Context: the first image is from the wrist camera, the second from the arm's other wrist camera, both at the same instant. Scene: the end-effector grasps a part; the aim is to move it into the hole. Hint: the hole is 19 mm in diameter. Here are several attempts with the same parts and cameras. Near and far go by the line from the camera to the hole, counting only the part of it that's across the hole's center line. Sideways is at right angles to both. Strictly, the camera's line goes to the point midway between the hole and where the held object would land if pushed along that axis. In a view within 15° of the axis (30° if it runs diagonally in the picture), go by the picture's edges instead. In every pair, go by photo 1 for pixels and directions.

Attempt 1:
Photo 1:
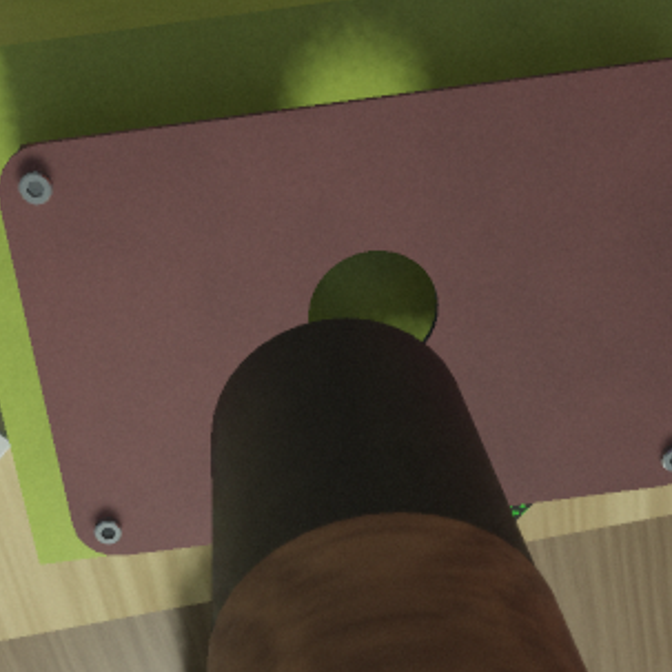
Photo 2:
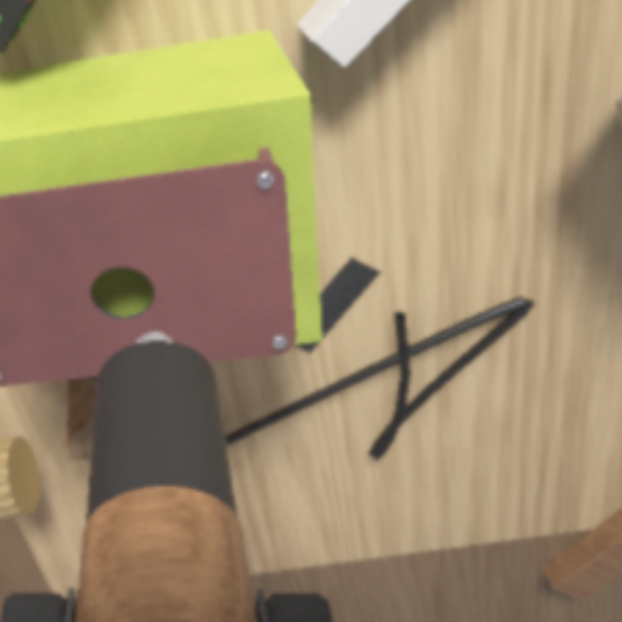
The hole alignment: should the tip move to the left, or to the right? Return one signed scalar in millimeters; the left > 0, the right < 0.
-9

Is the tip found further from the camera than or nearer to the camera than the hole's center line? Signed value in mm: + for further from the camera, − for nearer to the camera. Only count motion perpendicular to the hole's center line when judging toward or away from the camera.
-4

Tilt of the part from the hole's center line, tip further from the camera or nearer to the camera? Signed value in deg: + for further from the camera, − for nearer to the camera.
+1

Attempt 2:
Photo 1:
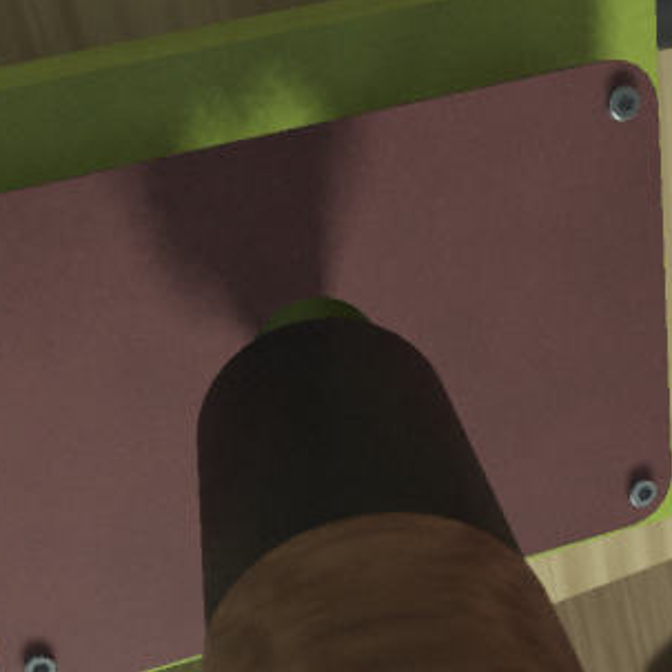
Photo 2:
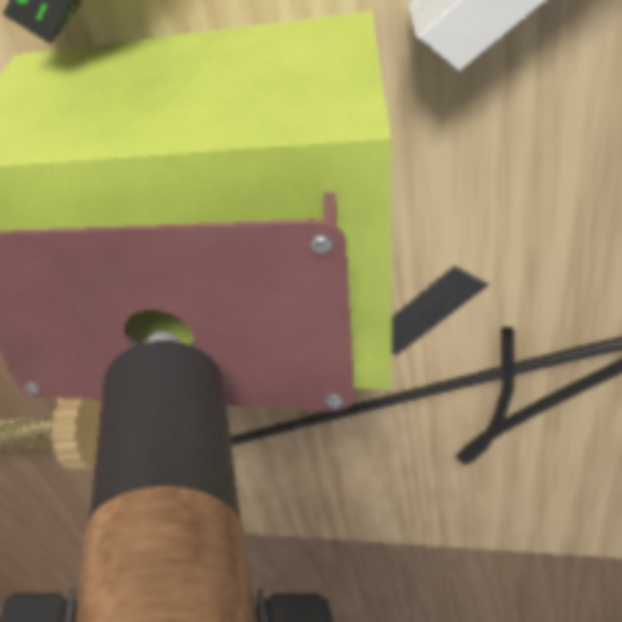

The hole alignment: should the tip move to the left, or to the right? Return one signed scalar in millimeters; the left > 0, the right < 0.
-2

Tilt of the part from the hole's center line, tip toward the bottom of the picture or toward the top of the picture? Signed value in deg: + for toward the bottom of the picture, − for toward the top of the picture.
-10

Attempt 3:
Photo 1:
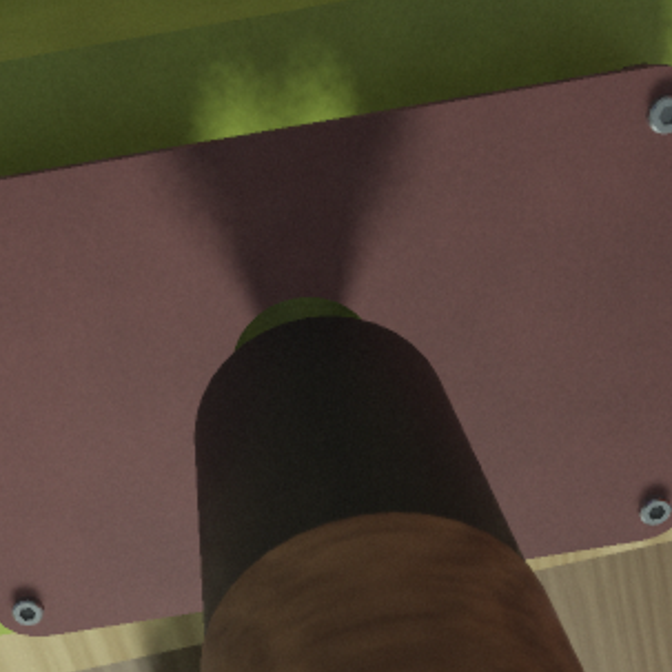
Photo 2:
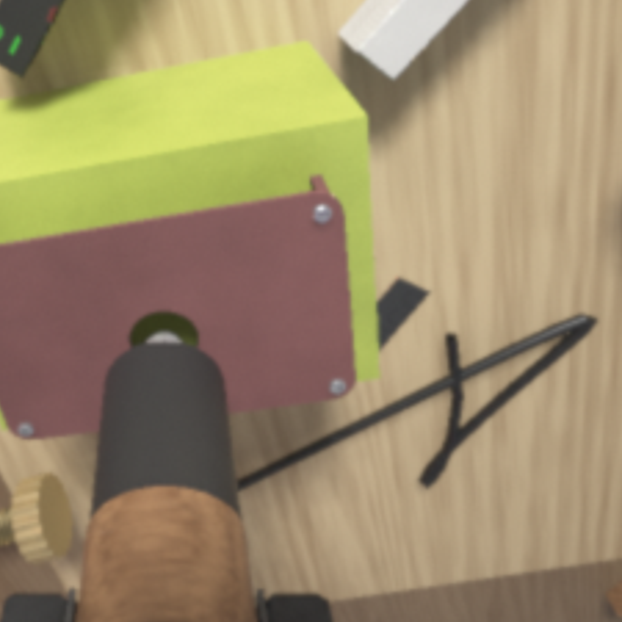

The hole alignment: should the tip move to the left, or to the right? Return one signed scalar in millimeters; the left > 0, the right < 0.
0

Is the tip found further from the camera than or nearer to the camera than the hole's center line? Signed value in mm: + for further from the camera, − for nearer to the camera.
0

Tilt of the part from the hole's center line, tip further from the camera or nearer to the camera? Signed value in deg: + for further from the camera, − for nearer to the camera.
0

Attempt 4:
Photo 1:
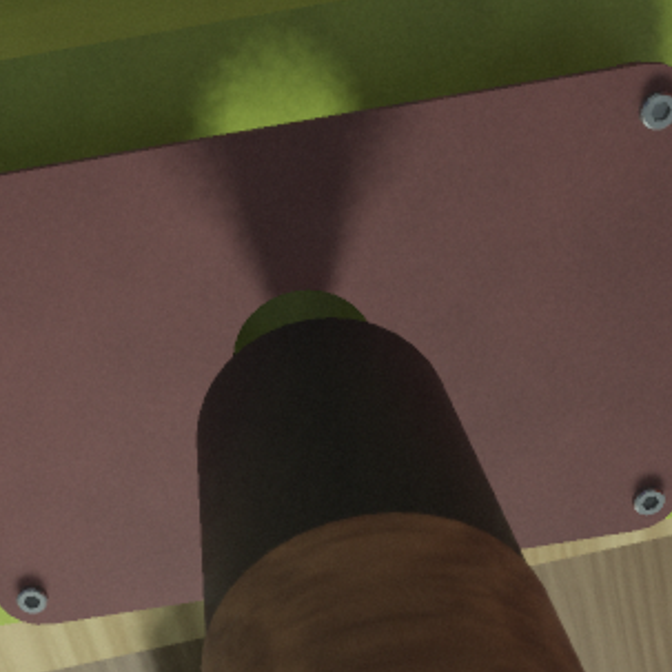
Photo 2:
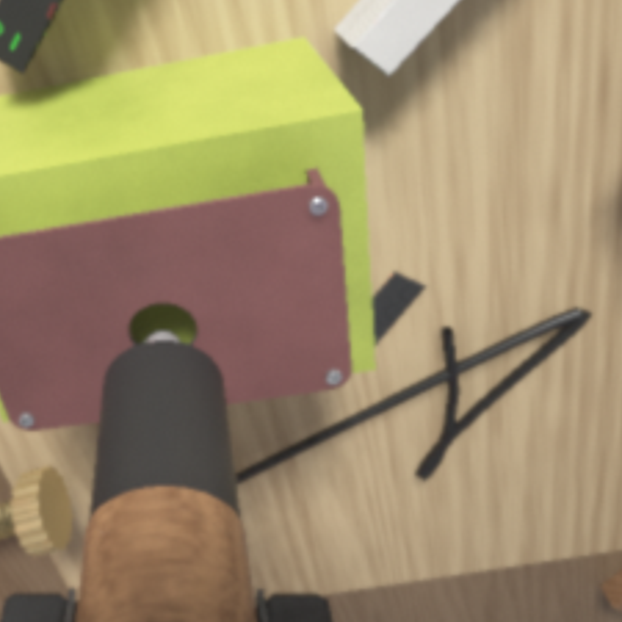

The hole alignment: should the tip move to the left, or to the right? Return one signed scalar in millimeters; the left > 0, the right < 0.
0

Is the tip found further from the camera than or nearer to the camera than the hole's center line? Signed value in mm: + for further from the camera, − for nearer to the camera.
0

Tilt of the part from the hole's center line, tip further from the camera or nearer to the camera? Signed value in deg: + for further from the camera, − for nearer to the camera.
0

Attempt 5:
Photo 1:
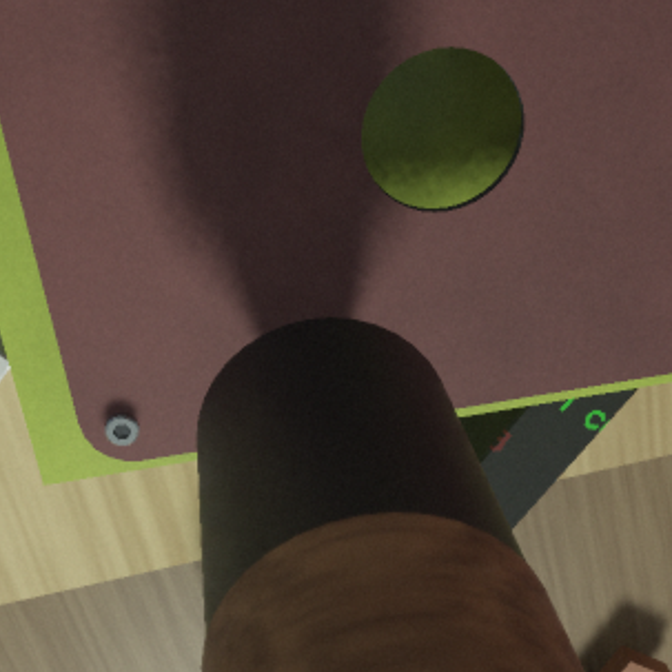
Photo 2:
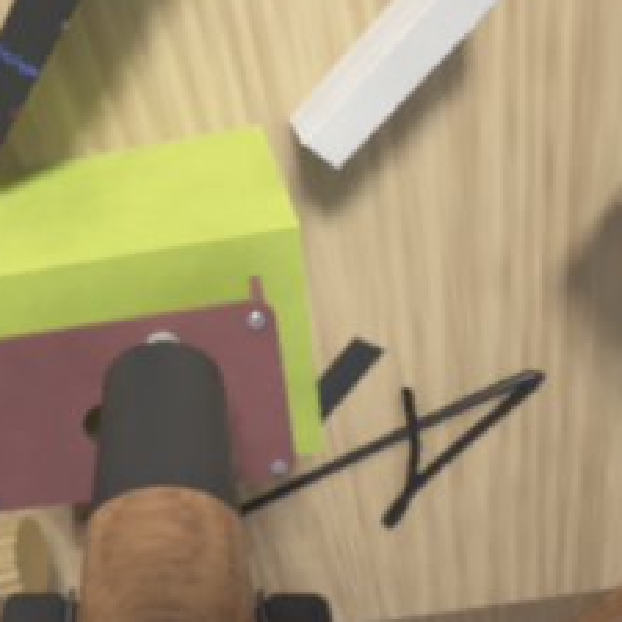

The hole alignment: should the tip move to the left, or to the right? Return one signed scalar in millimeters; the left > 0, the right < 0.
-26

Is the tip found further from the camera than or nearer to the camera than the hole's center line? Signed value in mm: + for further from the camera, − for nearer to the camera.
+21

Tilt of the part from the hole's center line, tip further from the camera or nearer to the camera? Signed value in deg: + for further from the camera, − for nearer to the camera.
0

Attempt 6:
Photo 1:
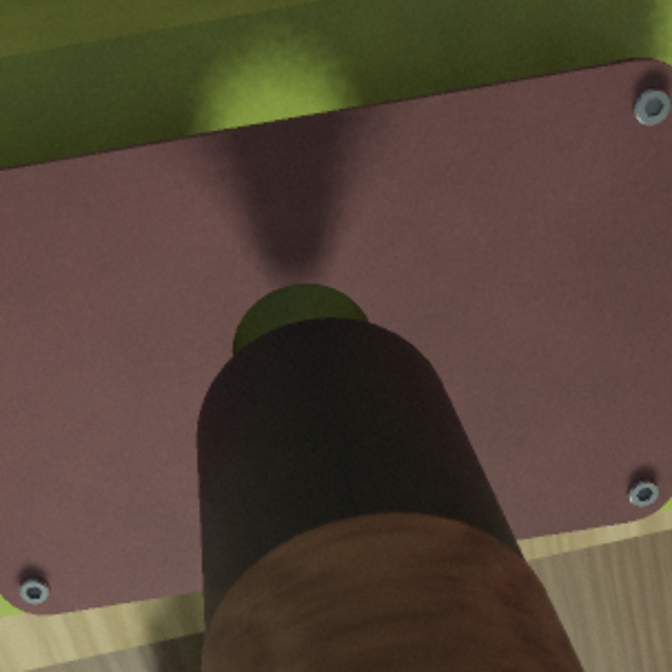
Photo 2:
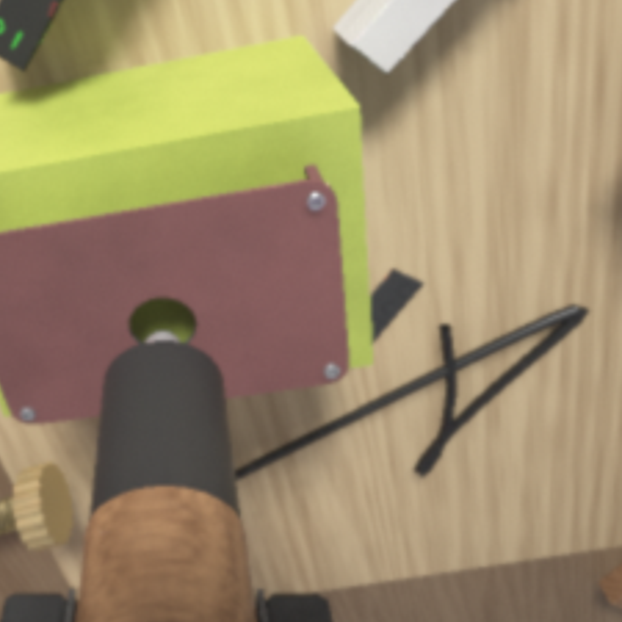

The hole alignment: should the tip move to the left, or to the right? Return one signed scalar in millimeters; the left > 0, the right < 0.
0

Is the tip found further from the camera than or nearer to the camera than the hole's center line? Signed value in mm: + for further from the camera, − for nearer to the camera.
0

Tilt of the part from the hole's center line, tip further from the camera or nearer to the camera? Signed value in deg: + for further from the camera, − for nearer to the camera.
0
